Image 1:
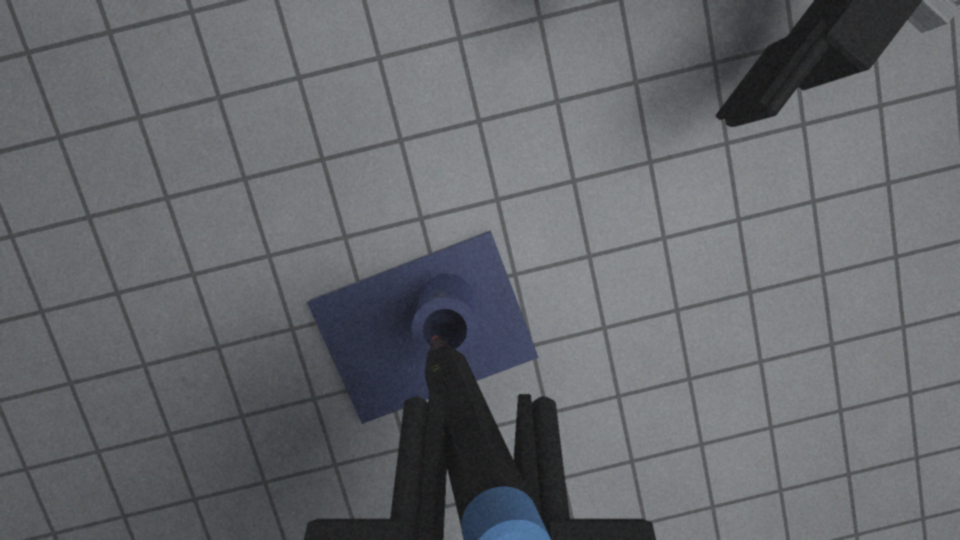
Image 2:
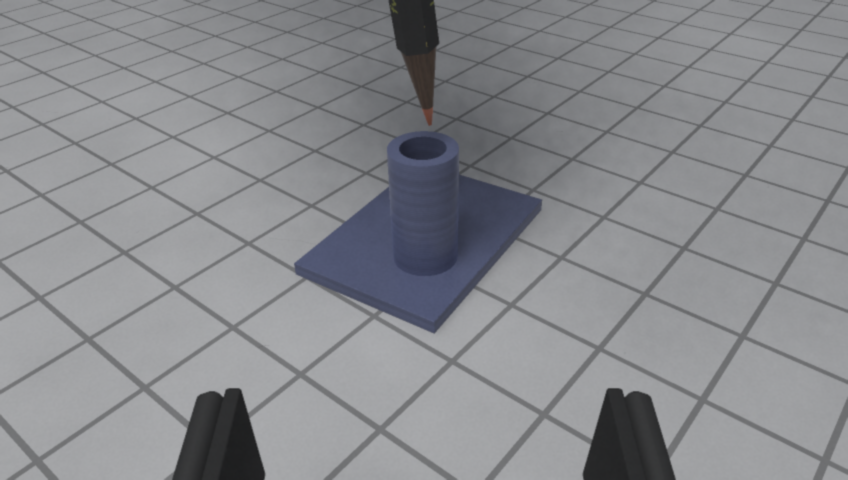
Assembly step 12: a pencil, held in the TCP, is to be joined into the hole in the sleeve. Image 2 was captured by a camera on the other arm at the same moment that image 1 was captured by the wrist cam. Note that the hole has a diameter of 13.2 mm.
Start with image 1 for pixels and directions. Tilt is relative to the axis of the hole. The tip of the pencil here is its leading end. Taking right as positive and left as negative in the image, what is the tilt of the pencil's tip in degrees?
-8°

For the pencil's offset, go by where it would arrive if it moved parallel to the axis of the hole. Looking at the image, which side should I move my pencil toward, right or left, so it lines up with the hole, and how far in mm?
Right, 3 mm

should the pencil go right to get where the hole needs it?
yes

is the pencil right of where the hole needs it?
no
